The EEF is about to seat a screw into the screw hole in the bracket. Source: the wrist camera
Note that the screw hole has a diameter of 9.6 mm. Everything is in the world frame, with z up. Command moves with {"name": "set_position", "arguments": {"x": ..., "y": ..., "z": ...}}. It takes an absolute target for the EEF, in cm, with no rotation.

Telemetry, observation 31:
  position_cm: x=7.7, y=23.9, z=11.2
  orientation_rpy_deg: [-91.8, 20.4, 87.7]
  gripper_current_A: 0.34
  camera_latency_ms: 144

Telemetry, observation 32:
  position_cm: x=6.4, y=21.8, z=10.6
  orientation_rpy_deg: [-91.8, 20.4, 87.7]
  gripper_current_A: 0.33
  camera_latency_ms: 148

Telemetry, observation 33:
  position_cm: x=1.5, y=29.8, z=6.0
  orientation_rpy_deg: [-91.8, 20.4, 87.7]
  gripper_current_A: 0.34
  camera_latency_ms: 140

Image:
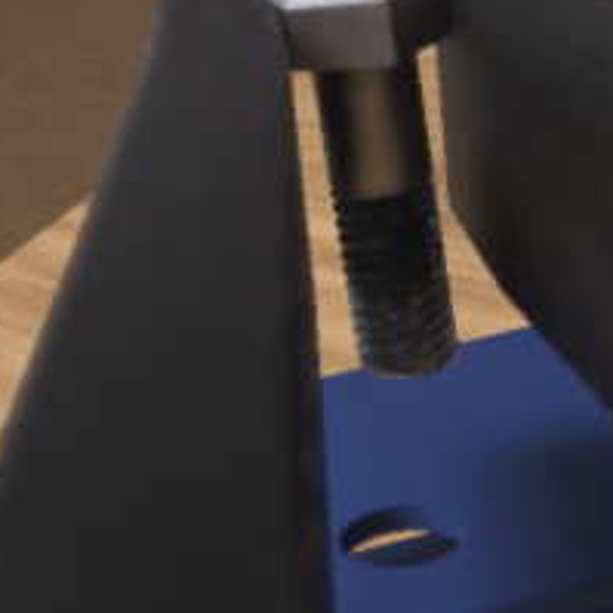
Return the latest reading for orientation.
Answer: [-91.8, 20.4, 87.7]

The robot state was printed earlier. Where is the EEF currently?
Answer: x=1.5, y=29.8, z=6.0

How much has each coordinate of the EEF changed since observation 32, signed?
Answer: x=-4.9, y=8.0, z=-4.6

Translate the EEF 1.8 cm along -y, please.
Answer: {"name": "set_position", "arguments": {"x": 1.5, "y": 28.0, "z": 6.0}}
